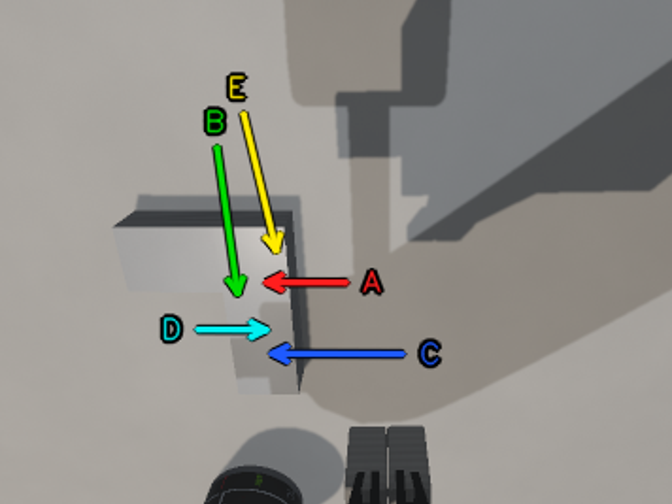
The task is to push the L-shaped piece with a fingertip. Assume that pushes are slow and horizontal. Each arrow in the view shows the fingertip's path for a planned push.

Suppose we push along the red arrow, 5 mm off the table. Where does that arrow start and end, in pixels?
From [346, 282] to [266, 282]

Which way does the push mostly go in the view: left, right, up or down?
left

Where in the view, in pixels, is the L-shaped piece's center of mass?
[237, 288]

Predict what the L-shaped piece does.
It slides along with almost no turn.
